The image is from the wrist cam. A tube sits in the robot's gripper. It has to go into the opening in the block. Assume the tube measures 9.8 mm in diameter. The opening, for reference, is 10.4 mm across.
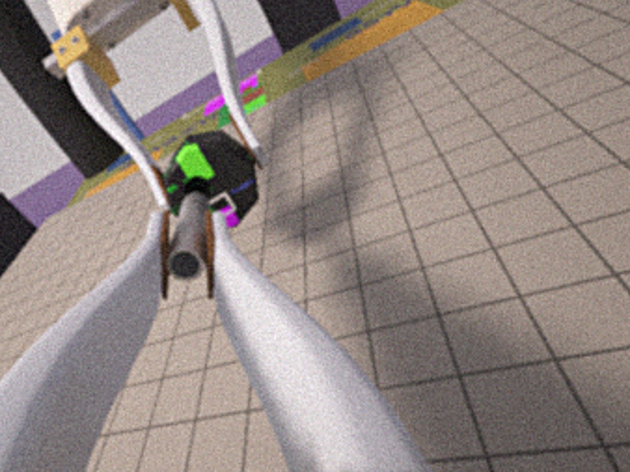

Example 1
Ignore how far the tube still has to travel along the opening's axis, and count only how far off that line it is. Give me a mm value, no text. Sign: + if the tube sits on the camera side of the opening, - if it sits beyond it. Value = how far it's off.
-3

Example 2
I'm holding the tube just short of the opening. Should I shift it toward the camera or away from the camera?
I should shift it toward the camera.

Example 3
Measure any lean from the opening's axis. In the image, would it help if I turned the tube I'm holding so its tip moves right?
No
